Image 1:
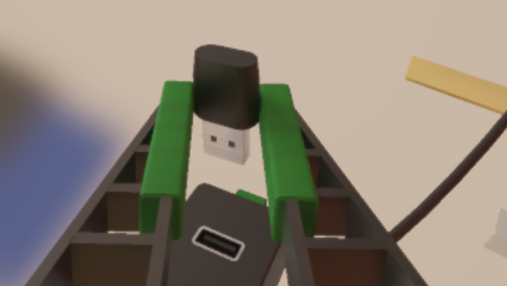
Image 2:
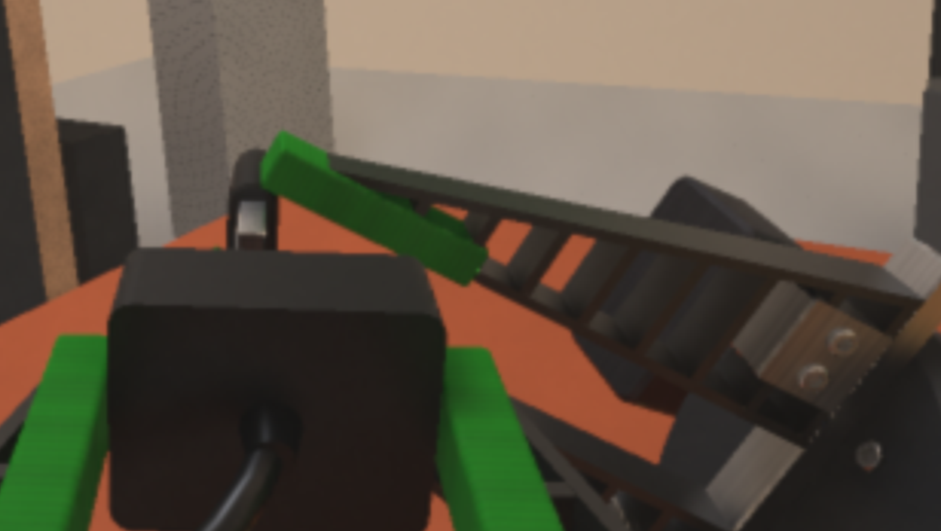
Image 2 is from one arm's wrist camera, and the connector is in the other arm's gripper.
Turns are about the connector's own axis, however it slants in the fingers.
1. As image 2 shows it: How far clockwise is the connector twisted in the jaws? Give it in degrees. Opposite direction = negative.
-26
